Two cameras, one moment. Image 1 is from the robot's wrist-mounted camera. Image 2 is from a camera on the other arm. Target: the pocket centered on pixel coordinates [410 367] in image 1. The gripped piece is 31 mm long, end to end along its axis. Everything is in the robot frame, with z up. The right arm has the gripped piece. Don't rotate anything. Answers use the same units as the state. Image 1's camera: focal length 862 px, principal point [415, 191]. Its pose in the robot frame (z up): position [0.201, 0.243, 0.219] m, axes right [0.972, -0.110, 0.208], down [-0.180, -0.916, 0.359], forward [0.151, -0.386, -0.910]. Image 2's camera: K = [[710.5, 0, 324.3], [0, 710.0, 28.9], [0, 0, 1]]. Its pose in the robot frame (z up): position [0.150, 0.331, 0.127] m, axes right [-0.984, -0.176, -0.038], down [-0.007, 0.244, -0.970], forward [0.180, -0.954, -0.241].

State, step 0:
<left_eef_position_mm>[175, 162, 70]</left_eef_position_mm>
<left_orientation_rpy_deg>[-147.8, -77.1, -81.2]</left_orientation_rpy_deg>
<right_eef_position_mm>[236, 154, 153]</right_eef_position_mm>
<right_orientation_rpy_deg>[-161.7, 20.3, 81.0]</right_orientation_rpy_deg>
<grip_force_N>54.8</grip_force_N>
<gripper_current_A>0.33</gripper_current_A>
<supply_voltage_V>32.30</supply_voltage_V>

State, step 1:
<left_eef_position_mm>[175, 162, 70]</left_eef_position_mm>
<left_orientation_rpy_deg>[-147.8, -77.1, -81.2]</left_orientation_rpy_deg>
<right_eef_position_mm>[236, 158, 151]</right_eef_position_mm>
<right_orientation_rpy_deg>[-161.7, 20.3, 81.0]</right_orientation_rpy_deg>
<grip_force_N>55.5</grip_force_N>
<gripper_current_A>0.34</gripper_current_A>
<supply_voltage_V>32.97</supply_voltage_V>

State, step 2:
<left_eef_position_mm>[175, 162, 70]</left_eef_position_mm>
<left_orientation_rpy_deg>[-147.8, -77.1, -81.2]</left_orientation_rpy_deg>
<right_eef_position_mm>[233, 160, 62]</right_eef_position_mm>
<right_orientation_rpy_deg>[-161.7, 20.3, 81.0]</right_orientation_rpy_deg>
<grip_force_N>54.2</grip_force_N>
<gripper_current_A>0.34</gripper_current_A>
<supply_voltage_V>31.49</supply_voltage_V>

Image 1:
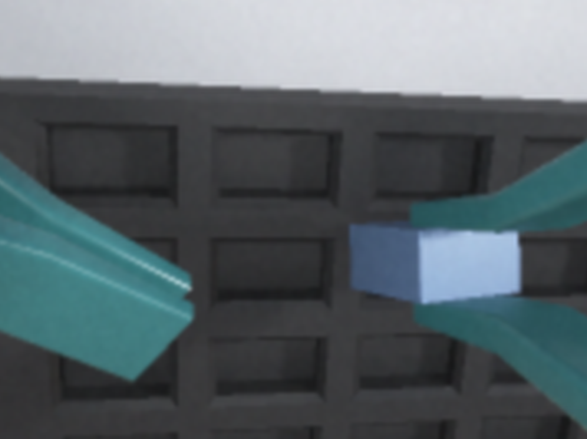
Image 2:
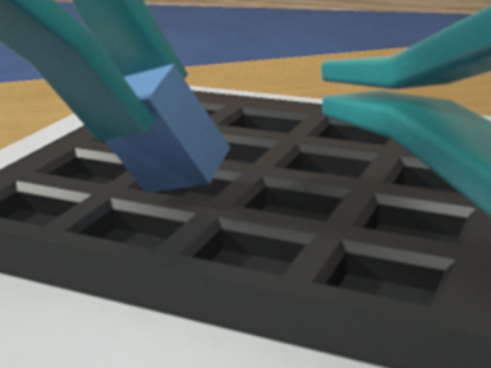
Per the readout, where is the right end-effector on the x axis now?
233
